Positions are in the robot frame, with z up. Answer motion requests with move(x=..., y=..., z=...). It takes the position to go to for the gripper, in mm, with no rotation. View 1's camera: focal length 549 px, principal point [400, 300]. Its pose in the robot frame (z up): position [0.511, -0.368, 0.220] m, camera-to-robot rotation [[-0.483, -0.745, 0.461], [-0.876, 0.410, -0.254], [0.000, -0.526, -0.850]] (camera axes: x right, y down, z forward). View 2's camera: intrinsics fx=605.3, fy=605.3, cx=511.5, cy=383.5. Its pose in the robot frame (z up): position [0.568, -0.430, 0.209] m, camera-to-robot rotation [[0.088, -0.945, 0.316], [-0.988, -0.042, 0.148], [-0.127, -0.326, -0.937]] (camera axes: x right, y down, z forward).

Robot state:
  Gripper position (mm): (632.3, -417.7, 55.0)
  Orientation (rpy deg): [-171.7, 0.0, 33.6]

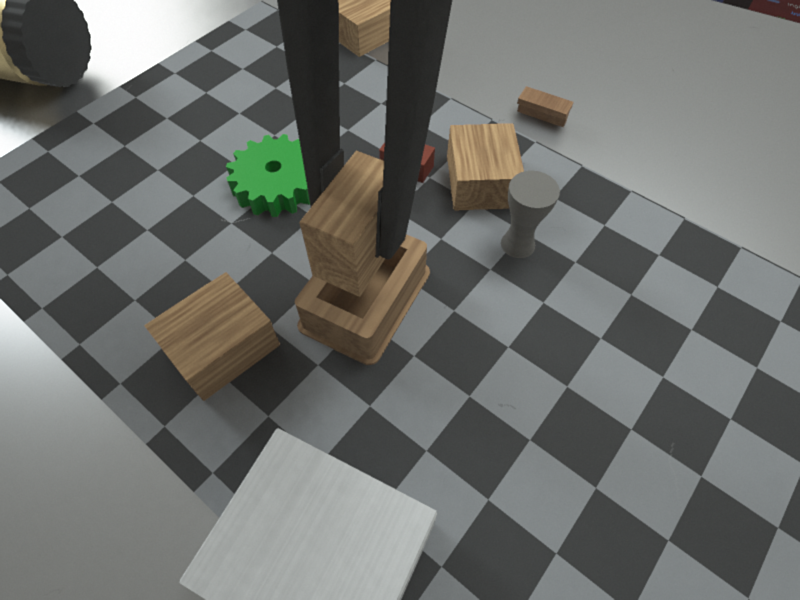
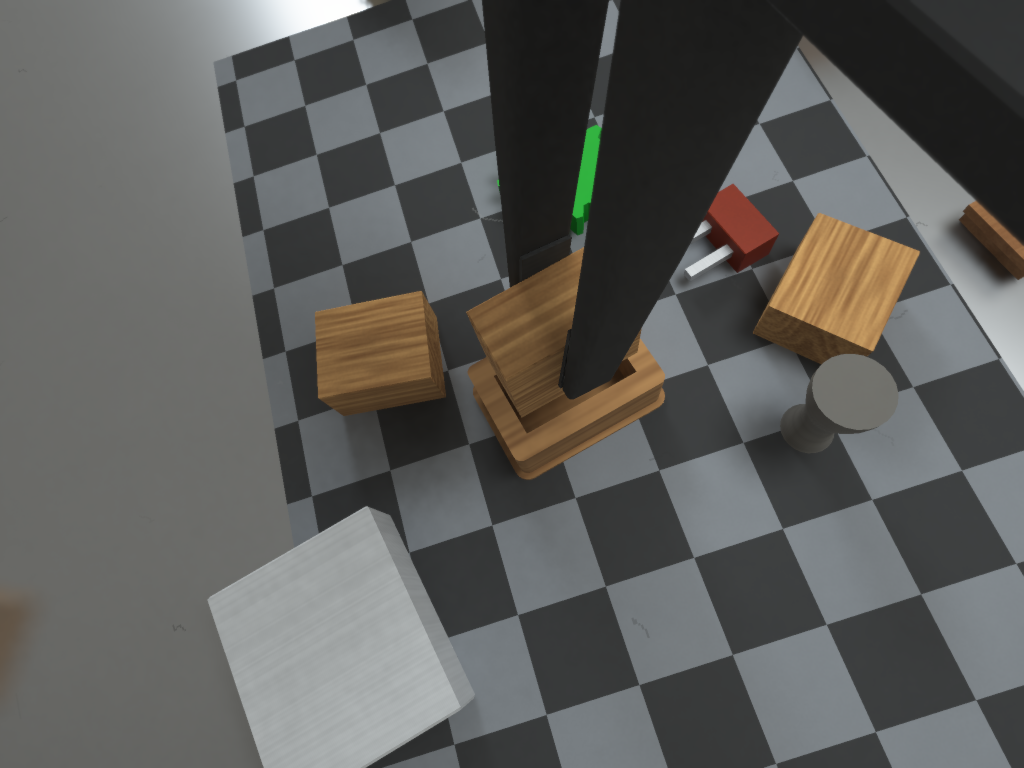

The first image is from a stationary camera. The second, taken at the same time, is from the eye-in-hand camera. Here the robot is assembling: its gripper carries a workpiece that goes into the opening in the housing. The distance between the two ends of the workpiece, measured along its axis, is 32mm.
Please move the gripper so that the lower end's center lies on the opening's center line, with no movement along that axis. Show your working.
Now at (632.3, -417.7, 55.0)
Move by (0.1, -0.1, 0.0)
x: 632.3 + 0.1 = 632.4
y: -417.7 - 0.1 = -417.8
z: 55.0 + 0.0 = 55.0
Final answer: move(x=632.4, y=-417.8, z=55.0)

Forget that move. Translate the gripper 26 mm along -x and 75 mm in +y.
move(x=606.3, y=-342.7, z=55.0)
